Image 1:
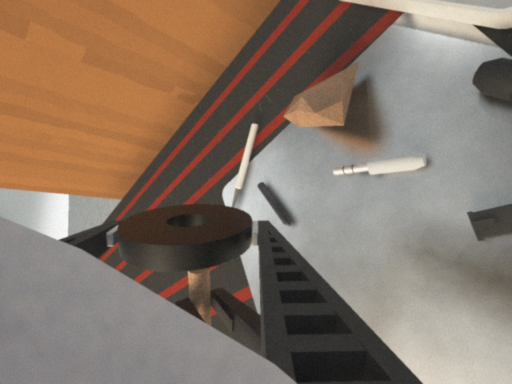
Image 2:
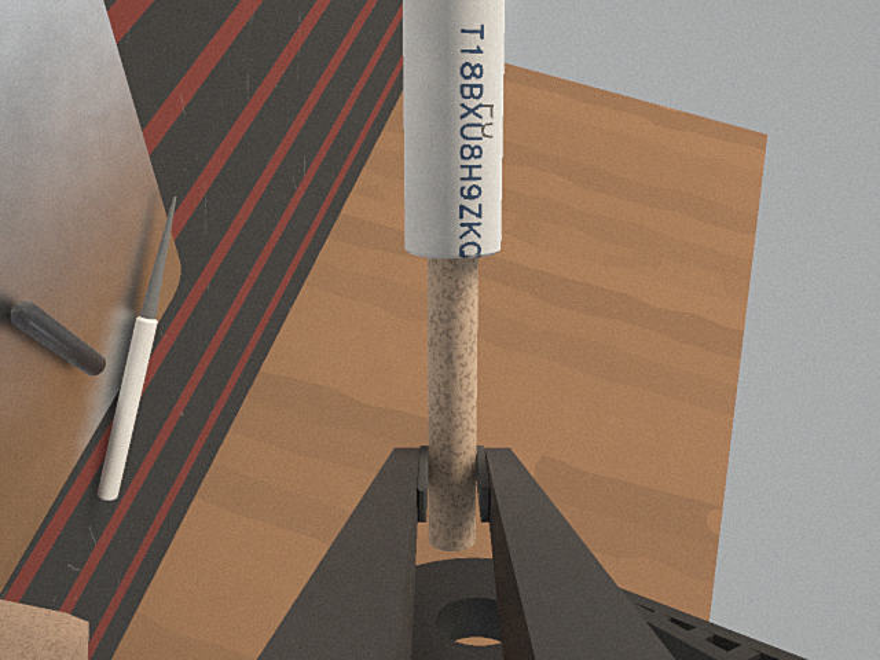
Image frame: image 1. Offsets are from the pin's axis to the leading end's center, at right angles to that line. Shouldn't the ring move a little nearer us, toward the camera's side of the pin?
No

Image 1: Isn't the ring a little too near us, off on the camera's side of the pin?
Yes

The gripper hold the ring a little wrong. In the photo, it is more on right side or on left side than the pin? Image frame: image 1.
Left side

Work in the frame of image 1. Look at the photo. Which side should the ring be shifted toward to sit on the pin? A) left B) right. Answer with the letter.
B
